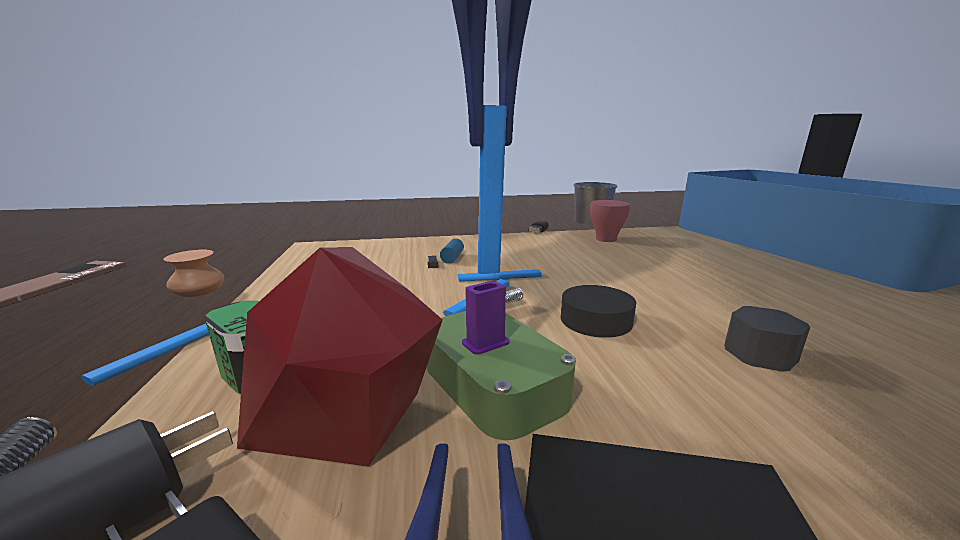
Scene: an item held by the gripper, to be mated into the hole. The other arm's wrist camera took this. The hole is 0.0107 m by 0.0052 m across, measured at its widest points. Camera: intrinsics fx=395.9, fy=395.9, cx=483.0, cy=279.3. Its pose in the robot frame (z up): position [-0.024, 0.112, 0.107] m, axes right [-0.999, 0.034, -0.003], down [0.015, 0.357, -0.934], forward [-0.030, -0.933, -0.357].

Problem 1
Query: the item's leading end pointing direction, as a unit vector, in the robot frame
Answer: [0.03, 0.02, -1.00]
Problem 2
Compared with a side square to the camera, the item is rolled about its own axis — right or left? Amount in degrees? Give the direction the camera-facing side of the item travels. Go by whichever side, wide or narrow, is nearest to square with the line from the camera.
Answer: right, 18.3 degrees
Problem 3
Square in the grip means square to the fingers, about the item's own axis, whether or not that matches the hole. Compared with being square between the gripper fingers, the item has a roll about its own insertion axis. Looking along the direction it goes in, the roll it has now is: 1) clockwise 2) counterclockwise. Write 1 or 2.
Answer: 1
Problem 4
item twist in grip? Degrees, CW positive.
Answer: +16.1°
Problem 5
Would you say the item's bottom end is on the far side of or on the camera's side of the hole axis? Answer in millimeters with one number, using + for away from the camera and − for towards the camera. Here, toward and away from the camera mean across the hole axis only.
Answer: 4.9
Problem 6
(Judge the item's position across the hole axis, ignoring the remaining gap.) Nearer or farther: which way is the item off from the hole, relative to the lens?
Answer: Farther
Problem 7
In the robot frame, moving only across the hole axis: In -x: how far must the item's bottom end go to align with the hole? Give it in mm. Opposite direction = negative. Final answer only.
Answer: -1.5
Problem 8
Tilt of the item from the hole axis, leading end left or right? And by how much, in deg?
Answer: left, 1.6 degrees
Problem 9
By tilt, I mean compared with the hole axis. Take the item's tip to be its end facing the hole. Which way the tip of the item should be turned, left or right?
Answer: It should be turned to the right.
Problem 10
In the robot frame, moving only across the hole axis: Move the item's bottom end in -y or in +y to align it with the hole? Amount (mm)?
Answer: +y, 4.8 mm
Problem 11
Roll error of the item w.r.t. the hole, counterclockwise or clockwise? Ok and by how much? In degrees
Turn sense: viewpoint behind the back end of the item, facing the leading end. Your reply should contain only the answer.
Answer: clockwise, 16.1 degrees
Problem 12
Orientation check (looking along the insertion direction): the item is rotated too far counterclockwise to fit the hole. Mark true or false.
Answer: False
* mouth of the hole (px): (485,286)
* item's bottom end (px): (488,272)
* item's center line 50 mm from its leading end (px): (492,144)
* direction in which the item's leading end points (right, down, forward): [-0.02, 0.94, 0.34]
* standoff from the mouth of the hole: 4.6 mm
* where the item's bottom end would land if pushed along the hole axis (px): (488,282)
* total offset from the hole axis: 5.0 mm
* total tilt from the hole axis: 2.0 degrees
